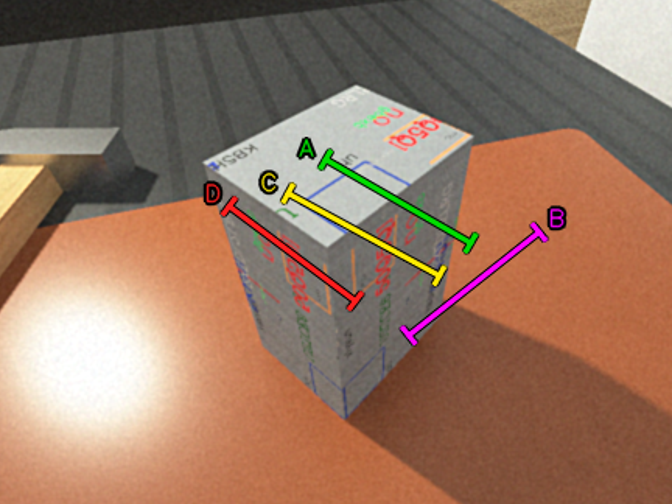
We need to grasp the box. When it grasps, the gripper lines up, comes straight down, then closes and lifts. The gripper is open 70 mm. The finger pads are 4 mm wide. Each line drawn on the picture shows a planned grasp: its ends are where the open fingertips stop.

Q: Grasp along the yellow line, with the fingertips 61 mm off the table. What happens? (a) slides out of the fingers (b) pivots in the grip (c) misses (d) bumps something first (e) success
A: e
